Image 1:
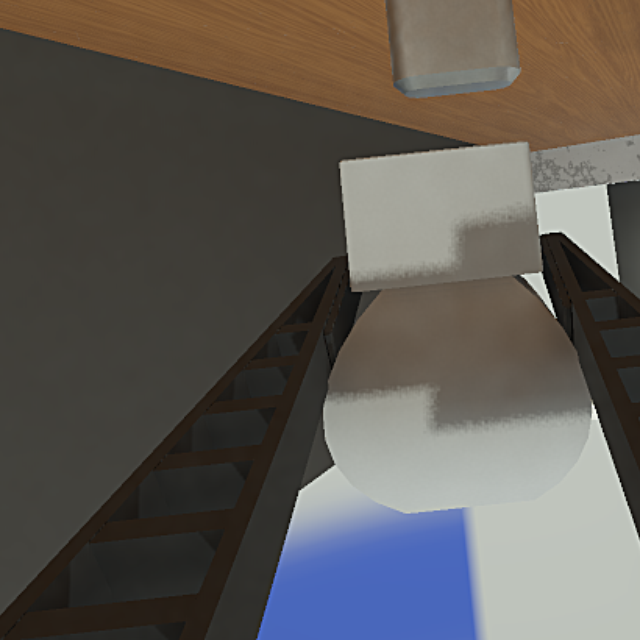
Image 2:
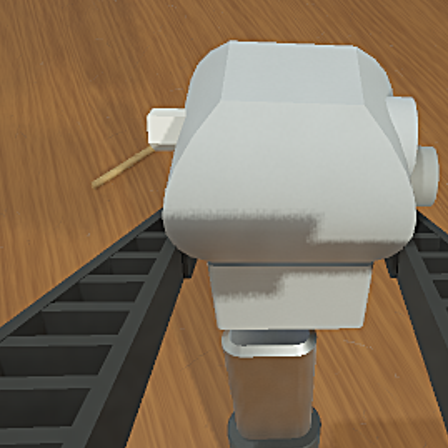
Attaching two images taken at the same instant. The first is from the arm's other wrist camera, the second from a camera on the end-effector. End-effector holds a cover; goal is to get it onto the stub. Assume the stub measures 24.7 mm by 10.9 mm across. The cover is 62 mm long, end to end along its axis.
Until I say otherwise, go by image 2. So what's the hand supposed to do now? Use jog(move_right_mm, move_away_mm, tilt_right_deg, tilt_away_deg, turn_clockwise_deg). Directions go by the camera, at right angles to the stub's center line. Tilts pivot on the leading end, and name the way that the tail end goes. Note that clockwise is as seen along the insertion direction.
jog(-5.7, -3.9, 0, -2, 0)
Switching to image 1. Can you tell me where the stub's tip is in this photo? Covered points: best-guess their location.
[458, 89]
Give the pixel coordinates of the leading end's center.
[437, 155]
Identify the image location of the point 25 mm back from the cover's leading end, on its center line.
[450, 282]
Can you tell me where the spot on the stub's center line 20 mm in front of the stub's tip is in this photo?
[469, 192]
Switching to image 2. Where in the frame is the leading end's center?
[291, 294]
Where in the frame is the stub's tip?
[269, 333]
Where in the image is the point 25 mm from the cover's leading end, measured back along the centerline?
[292, 224]
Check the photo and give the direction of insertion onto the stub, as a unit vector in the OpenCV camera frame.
[-0.08, 0.65, 0.75]
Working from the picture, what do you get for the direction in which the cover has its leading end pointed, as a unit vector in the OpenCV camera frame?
[-0.08, 0.68, 0.72]
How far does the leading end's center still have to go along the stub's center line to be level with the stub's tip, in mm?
12 mm
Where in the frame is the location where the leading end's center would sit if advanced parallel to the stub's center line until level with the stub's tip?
[291, 319]
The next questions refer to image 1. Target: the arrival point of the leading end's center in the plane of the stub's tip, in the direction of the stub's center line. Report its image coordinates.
[431, 97]
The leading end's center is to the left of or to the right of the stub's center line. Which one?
Left
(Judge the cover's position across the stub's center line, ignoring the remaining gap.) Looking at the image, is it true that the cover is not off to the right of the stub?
Yes
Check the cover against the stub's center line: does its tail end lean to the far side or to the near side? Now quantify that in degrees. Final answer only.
2.4 degrees to the far side
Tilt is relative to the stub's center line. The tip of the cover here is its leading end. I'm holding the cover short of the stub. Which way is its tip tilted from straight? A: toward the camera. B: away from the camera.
A
